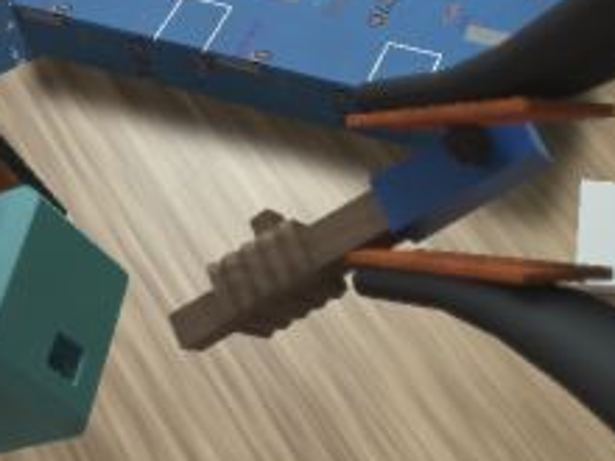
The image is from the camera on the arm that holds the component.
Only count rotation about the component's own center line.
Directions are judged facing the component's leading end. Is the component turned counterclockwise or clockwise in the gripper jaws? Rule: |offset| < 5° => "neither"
Counterclockwise
